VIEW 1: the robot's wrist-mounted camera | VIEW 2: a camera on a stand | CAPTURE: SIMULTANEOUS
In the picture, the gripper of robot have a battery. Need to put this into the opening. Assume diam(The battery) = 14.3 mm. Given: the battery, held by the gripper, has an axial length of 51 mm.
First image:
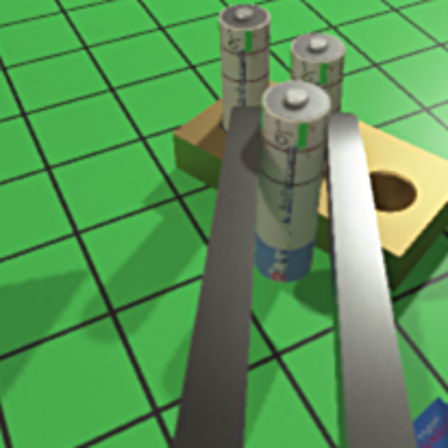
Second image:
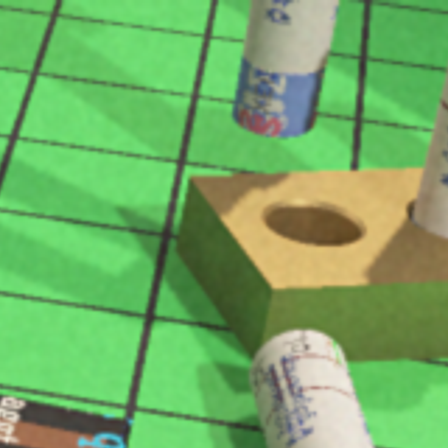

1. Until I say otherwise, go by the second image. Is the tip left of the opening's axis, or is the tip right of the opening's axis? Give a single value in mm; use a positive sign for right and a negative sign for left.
-10.0
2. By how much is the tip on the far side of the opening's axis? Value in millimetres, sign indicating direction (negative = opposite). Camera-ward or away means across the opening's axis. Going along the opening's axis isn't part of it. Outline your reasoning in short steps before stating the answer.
The second image: tip at [272, 120], opening at [313, 222]
The first image: tip at [283, 260], opening at [386, 190]
Let g be the gap along the axis, d the offset away from the second image's camera, and s the offset to the right in the second image
s ≈ -10.0 mm
In the second image it looks 15.8 mm out along the axis: 0.91 g + 0.42 d + 0.01 s = 15.8
In the first image it looks -22.7 mm across the axis (right is positive): -0.78 d - 0.62 s = -22.7
Solving: g = 0.4 mm, d = 37.1 mm
=> 37.1
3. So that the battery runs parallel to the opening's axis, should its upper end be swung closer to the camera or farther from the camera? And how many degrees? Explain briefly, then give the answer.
Tip at [272, 120]
20 mm back along its center line: [292, 12]
If it were straight, that would be at [295, 10]
The difference has a component of 1.6 px closer to the camera
At about 2.19 px/mm, that's 1.6 / 2.19 = 0.7 mm
Its upper end leans asin(0.7 / 20) = 2° that way, so its tip points farther from the camera
=> farther, 2°
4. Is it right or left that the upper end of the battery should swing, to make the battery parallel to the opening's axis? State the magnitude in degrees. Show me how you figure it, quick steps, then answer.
Tip at [272, 120]
20 mm back along its center line: [292, 12]
If it were straight, that would be at [295, 10]
The difference has a component of 1.9 px left
At about 6.05 px/mm, that's 1.9 / 6.05 = 0.3 mm
Its upper end leans asin(0.3 / 20) = 1° that way, so its tip points right
=> right, 1°
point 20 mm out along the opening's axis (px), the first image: [394, 135]
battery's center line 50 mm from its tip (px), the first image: [296, 99]
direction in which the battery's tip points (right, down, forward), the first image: [-0.06, 0.80, 0.60]
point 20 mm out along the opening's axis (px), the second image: [338, 107]
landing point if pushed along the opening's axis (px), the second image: [272, 123]
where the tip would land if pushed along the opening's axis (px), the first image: [283, 261]
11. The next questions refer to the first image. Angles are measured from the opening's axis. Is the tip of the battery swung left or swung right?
It's swung left.
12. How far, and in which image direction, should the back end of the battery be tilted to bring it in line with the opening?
2° to the left
